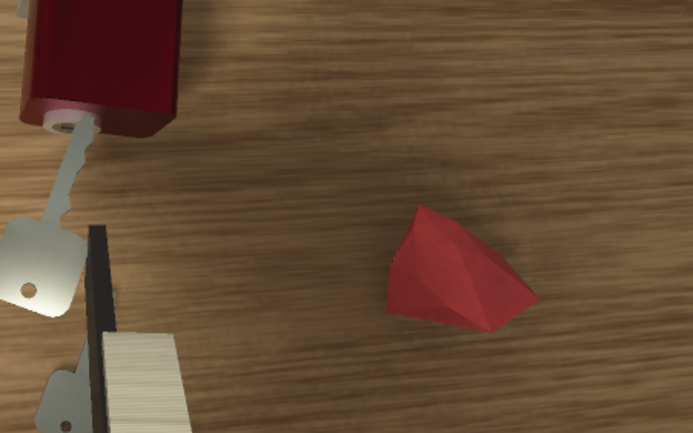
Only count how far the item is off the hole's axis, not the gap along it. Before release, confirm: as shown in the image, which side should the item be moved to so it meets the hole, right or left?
Left

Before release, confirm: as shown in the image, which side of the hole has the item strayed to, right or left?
Right

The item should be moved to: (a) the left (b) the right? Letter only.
a

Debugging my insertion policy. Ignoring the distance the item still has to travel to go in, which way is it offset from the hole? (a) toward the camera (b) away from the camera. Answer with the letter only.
a

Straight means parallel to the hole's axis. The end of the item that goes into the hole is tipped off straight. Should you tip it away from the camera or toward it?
toward

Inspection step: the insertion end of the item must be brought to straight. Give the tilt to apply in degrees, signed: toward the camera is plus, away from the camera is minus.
4°

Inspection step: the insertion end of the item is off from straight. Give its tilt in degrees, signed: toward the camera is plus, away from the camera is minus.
-4°

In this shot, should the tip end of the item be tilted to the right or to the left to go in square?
It should be tilted to the left.

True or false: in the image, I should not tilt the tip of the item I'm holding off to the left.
False

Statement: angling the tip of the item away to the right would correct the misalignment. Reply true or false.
false
